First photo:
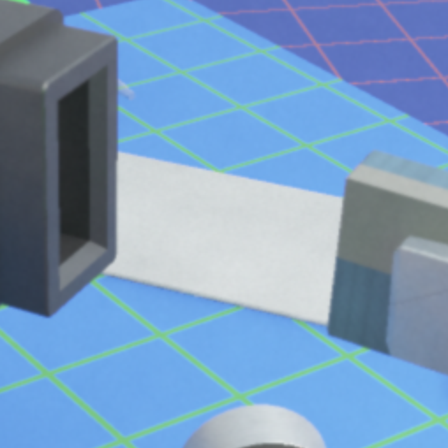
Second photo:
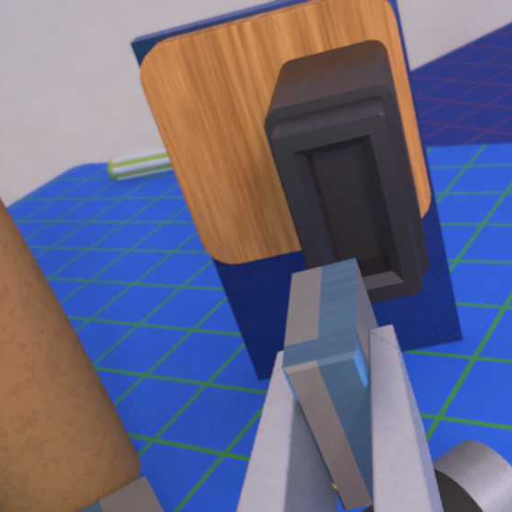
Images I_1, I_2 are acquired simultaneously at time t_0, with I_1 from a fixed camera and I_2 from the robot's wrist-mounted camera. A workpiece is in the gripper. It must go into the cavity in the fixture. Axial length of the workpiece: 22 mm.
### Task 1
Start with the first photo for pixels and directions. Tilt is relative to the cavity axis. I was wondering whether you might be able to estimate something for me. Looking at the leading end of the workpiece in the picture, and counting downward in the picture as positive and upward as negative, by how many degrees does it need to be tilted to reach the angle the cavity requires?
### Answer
+3°
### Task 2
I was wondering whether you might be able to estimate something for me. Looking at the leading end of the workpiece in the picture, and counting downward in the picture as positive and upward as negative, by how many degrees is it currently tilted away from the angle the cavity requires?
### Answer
-3°
